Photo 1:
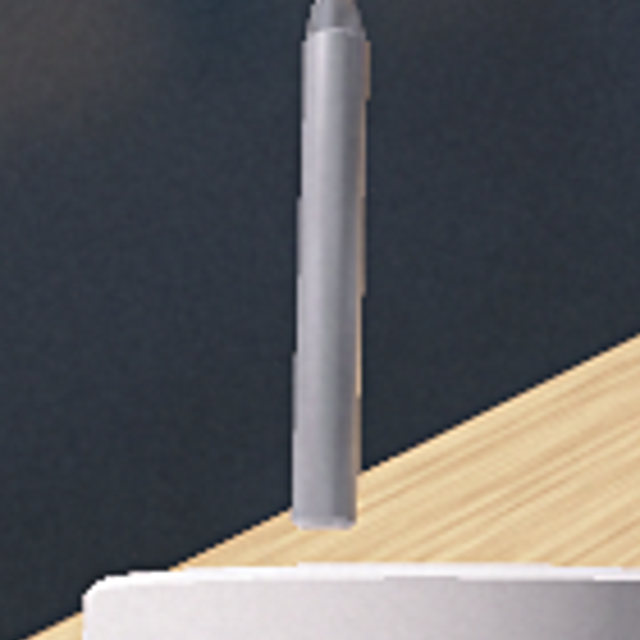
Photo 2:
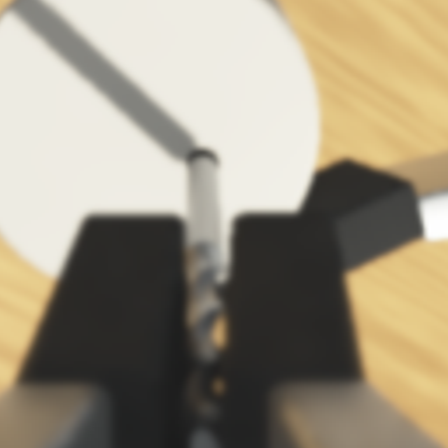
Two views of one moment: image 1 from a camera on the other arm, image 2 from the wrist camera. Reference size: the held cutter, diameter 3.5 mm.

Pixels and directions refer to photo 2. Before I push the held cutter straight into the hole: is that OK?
Yes. It's lined up and straight, so guide it straight in.
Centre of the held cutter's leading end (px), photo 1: [324, 528]
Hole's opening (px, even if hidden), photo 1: [324, 582]
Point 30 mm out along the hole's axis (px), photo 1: [333, 49]
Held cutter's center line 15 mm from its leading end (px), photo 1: [331, 257]
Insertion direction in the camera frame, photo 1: [0.00, 0.99, -0.16]
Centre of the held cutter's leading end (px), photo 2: [202, 172]
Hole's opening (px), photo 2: [202, 164]
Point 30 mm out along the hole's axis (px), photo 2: [204, 260]
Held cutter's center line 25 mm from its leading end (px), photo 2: [203, 251]
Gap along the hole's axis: 0.3 cm
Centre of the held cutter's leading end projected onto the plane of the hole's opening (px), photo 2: [202, 165]
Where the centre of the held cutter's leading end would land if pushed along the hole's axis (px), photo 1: [323, 582]
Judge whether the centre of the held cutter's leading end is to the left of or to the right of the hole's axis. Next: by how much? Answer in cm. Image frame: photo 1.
0.0 cm
